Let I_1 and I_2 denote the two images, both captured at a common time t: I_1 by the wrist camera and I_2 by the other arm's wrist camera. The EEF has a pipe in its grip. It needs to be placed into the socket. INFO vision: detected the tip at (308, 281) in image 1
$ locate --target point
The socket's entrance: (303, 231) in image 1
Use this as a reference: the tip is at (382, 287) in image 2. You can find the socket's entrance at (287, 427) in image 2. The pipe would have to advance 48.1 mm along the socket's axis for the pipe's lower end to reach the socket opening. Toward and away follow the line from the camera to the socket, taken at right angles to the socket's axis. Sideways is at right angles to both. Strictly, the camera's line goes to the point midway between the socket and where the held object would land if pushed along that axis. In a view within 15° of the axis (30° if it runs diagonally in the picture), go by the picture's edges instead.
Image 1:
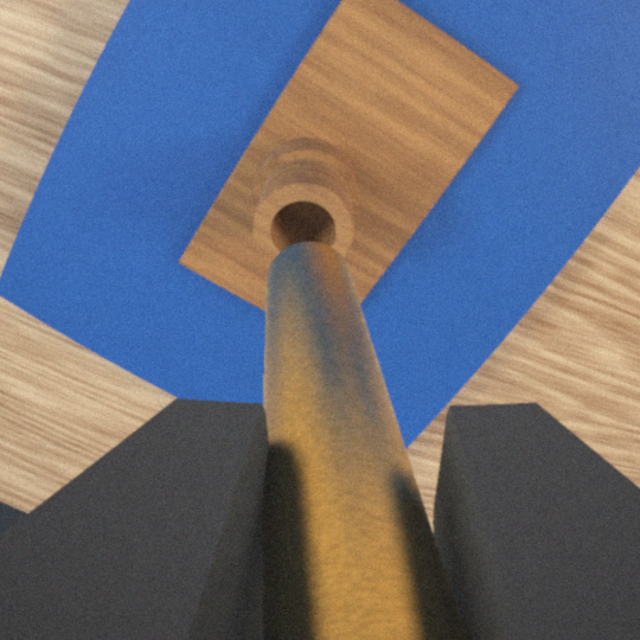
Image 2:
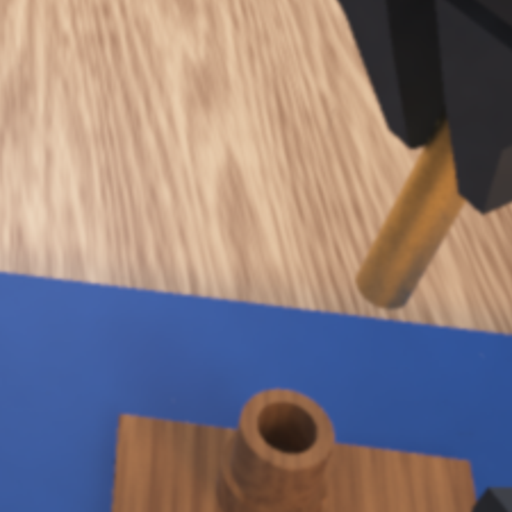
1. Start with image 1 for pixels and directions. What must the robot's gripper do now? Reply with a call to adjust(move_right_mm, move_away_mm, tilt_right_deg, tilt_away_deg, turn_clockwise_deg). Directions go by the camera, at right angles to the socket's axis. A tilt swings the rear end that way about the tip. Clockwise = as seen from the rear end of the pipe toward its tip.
adjust(-1.5, 13.5, -4, 6, 0)
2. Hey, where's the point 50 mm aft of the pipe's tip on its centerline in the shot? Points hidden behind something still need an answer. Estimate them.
(347, 543)
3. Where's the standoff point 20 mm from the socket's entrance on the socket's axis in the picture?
(299, 274)
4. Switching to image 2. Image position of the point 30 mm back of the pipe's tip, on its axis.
(433, 194)
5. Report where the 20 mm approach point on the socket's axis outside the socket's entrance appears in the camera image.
(301, 377)
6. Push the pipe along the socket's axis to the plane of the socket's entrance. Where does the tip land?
(339, 416)
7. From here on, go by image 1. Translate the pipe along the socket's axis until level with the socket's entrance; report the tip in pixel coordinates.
(314, 172)
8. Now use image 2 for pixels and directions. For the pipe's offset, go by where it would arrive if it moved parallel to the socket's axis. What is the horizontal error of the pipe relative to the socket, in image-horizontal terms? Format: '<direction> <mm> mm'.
right 10.5 mm
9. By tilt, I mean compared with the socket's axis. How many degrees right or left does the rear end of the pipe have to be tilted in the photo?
7° left.
